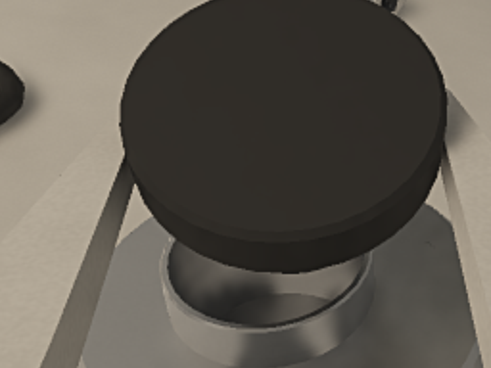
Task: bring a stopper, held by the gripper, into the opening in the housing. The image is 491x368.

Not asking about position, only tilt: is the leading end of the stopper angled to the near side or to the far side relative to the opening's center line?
far side

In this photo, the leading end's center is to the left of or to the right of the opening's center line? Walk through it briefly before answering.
Leading end at x=293, y=200, opening at x=266, y=251
Gap along the axis ≈ 10.7 mm
Pushed straight in, it lands at x=299, y=250
Its miss has a component of 33.3 px right
Scale that way ≈ 6.06 px/mm
Offset = 33.3 / 6.06 = 5.5 mm
Answer: right
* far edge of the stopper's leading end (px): x=284, y=134
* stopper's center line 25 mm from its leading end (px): x=284, y=103
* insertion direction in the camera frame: [0.05, 0.81, 0.58]
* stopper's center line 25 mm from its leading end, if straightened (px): x=278, y=65
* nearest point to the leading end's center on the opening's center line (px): x=259, y=201
